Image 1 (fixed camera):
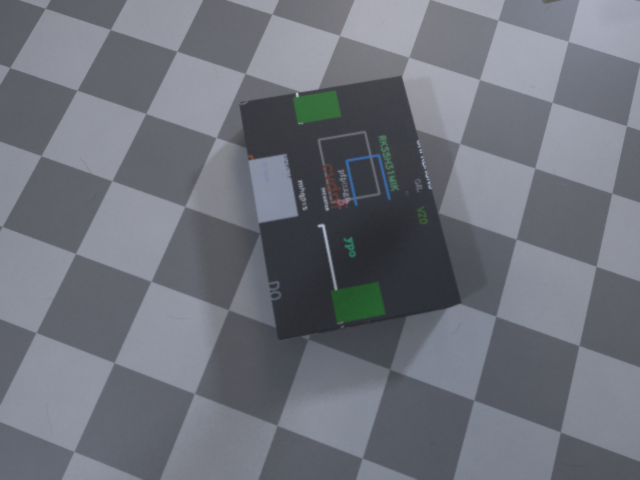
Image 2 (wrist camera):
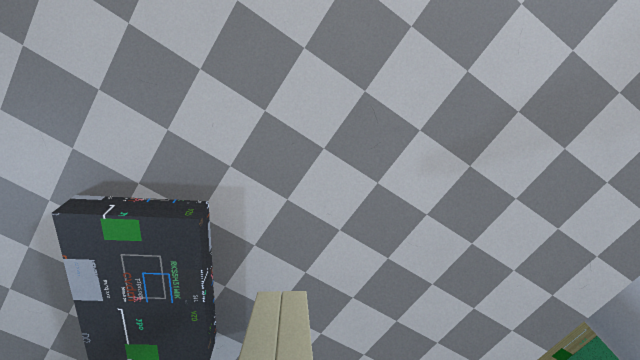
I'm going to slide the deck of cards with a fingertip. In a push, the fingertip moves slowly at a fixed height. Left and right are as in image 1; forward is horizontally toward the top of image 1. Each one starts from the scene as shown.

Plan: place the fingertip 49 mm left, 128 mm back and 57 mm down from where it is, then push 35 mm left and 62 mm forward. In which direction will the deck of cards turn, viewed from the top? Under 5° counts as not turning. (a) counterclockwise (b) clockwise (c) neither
b

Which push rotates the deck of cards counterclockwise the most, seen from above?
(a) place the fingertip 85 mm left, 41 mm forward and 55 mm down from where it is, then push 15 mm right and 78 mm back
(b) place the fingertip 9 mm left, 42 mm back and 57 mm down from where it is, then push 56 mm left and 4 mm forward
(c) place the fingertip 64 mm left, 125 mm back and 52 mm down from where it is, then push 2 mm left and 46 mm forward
(b)

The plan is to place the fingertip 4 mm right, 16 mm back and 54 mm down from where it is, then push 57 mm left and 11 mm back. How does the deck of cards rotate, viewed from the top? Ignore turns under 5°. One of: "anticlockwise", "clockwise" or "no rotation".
anticlockwise

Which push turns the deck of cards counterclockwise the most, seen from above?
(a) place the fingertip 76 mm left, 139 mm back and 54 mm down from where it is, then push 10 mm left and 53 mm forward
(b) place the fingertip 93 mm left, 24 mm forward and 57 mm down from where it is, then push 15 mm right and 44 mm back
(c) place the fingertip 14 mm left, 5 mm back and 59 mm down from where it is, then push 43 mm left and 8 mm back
(c)

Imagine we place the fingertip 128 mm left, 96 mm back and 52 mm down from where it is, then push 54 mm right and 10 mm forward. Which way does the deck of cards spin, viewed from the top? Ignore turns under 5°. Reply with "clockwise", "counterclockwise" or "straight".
counterclockwise

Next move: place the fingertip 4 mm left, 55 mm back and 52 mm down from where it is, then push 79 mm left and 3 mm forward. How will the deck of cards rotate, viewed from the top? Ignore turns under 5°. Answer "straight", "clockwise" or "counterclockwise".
straight

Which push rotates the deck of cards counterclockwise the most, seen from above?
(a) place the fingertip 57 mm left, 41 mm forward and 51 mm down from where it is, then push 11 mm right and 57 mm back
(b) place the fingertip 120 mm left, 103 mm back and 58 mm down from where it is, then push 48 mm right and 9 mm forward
(b)

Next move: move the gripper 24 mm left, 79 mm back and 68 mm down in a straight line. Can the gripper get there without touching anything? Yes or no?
No

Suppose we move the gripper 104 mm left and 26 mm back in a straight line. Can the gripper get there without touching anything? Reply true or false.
true

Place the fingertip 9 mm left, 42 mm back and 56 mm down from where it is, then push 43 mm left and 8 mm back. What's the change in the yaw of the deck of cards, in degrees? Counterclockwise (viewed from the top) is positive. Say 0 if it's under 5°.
0
